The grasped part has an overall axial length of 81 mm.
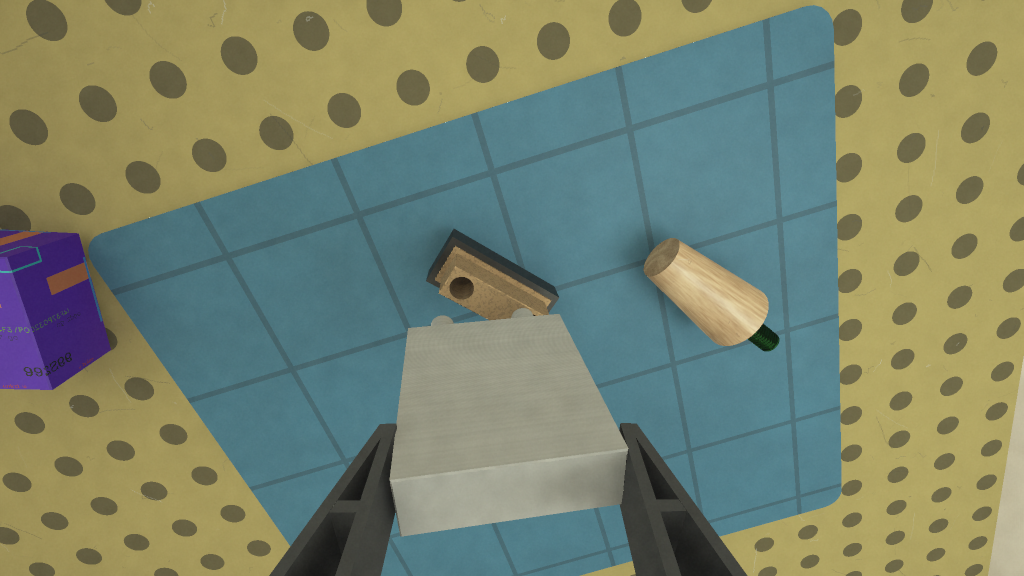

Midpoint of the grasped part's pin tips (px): [482, 321]
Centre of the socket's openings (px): [495, 306]
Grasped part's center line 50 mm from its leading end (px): [497, 404]
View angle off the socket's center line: 24.5°
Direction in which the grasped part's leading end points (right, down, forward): [-0.14, -0.41, 0.90]
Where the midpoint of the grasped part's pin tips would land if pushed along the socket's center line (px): [482, 316]
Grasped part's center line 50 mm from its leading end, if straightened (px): [485, 399]

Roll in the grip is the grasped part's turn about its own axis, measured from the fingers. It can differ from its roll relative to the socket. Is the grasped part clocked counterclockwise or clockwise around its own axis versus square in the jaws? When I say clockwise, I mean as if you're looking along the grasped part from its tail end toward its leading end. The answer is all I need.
Counterclockwise

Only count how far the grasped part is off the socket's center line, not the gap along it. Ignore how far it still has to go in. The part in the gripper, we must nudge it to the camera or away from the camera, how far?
To the camera, 4 mm.

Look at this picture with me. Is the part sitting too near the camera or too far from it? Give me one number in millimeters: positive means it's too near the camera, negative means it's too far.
-4 mm

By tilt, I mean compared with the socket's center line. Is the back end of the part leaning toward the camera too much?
No

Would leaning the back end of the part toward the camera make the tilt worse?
No

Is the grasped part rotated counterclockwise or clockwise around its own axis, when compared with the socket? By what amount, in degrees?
Counterclockwise, 34.3°

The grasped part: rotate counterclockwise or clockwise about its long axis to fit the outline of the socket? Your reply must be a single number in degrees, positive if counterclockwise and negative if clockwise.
-34.3

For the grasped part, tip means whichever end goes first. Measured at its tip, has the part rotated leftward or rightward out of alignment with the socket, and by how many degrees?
Leftward, 3.7°

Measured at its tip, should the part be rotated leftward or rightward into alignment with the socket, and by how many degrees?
Rightward, 3.7°
